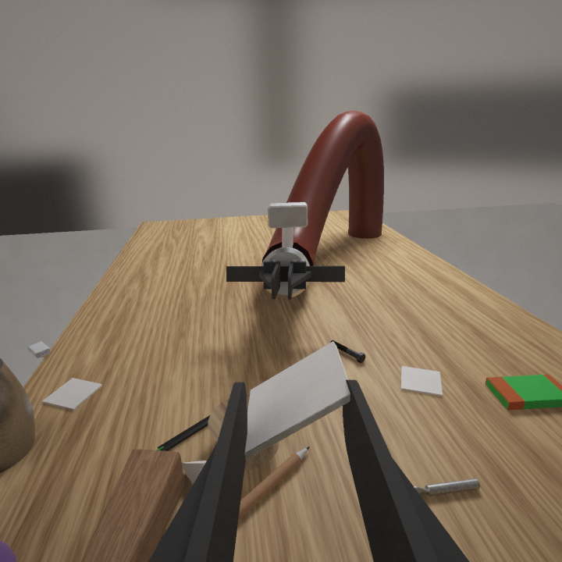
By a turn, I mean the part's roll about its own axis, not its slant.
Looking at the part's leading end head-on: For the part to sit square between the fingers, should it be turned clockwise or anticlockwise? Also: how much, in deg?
31° anticlockwise
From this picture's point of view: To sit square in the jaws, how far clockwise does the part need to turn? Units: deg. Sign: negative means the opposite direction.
31
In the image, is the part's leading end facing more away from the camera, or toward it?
Away
